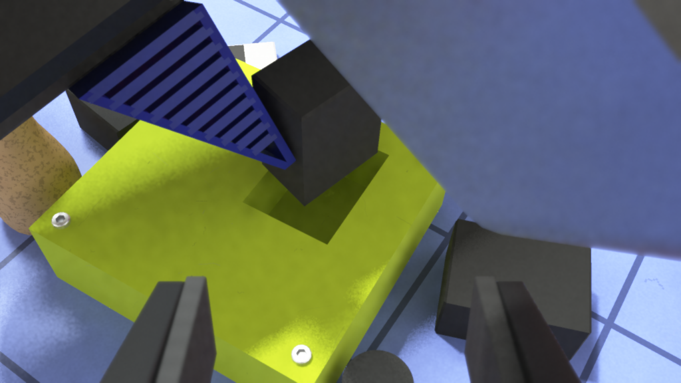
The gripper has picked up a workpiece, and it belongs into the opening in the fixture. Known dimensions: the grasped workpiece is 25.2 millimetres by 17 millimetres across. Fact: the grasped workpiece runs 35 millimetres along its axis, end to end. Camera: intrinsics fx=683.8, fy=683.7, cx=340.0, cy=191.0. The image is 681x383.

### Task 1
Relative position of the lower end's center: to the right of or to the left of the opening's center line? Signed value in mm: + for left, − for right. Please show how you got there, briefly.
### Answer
Lower end at (320, 159), opening at (318, 177)
Gap along the axis ≈ 1.3 mm
Pushed straight in, it lands at (320, 162)
Its miss has a component of 1.9 px right
Scale that way ≈ 3.83 px/mm
Offset = 1.9 / 3.83 = 0.5 mm
Final answer: -0.5

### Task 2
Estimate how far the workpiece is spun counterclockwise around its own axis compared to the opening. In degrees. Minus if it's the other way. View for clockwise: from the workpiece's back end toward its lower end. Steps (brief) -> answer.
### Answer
Across its lower end, its midline runs from (284, 184) to (353, 135)
Matched to the opening, that would run from (296, 192) to (342, 128)
So it's rolled about 18° clockwise
Final answer: -18

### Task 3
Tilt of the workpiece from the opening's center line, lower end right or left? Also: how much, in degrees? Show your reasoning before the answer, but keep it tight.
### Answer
Lower end at (320, 159)
30 mm back along its center line: (320, 83)
If it were straight, that would be at (321, 75)
The difference has a component of 1.1 px left
At about 4.43 px/mm, that's 1.1 / 4.43 = 0.2 mm
Its back end leans asin(0.2 / 30) = 0° that way
Final answer: 0°

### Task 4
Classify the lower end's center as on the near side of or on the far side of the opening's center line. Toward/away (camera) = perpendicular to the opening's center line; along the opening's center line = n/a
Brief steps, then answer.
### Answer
Lower end at (320, 159), opening at (318, 177)
Gap along the axis ≈ 1.3 mm
Pushed straight in, it lands at (320, 162)
Its miss has a component of 15.2 px to the far side
Scale that way ≈ 2.99 px/mm
Offset = 15.2 / 2.99 = 5.1 mm
Final answer: Far side

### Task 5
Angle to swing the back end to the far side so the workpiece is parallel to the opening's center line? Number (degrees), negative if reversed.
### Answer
5

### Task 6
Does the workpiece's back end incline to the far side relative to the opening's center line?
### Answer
No

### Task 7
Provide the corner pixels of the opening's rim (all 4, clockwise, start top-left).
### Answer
(310, 119), (389, 155), (327, 244), (242, 202)

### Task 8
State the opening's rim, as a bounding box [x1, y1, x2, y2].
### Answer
[242, 119, 389, 244]

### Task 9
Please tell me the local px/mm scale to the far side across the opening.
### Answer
3.0

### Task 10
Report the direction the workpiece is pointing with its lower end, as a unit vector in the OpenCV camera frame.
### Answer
[-0.03, 0.54, 0.84]

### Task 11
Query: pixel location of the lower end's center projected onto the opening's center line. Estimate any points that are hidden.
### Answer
(318, 174)
